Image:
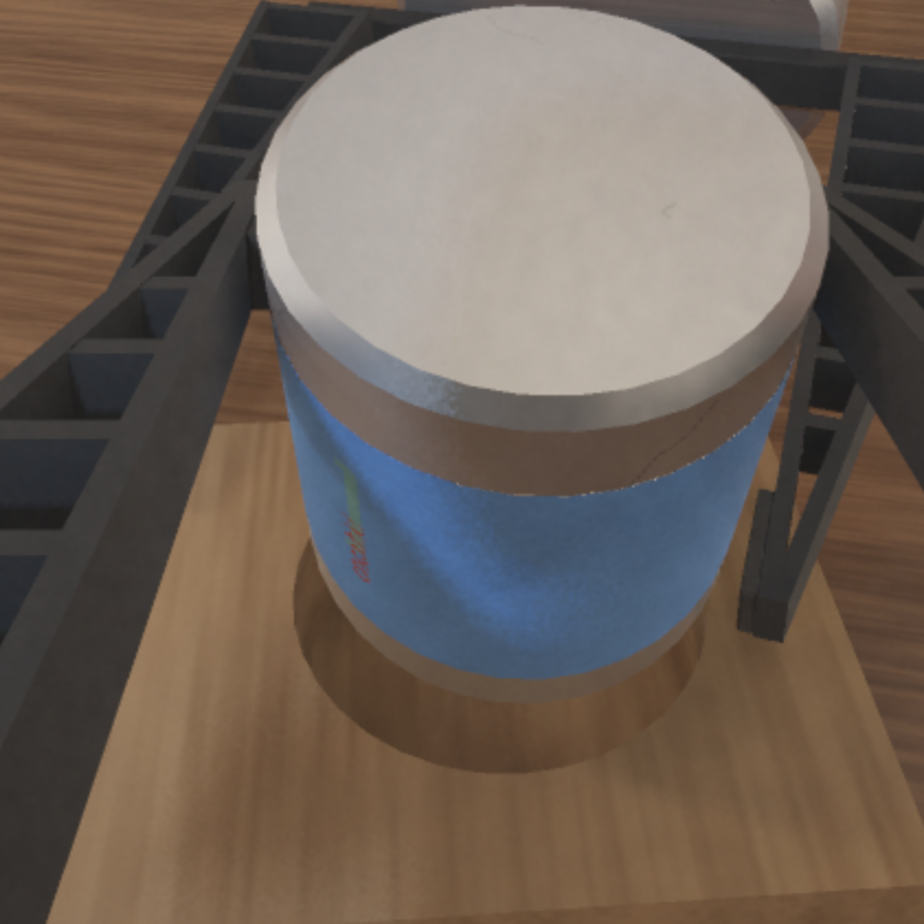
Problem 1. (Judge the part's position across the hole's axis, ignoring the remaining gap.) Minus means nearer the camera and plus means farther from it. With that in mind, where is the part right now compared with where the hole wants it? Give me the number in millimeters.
-4.3 mm
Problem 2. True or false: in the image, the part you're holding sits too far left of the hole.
False
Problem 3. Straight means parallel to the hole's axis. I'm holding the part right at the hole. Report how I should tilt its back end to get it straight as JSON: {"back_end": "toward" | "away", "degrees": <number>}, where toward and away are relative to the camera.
{"back_end": "away", "degrees": 15}
